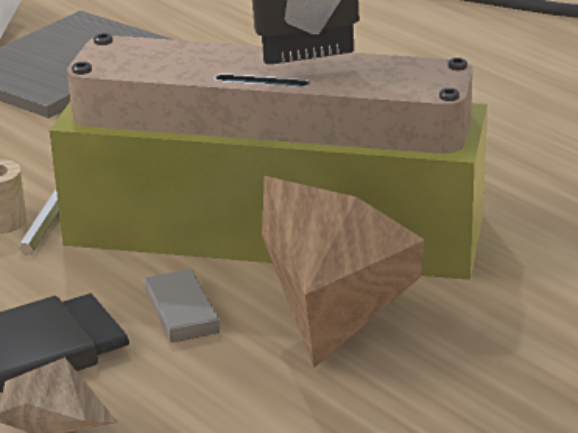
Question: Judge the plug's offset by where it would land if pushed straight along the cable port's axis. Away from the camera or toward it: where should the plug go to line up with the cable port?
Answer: Toward it

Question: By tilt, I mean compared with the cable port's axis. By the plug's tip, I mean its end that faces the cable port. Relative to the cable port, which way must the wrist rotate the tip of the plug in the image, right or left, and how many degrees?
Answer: Left, 2.4 degrees

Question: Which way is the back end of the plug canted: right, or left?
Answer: It's canted left.

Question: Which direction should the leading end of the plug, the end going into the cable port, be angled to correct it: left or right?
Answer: left

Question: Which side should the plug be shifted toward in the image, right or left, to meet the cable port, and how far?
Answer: Left, 16 mm

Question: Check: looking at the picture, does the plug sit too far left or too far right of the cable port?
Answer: Too far right

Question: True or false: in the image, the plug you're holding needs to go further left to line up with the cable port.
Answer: True

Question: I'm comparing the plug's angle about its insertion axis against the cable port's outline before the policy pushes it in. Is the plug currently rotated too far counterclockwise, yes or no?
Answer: Yes.

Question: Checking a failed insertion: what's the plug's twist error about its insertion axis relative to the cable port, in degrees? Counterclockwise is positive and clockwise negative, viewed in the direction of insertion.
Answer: 24.0°
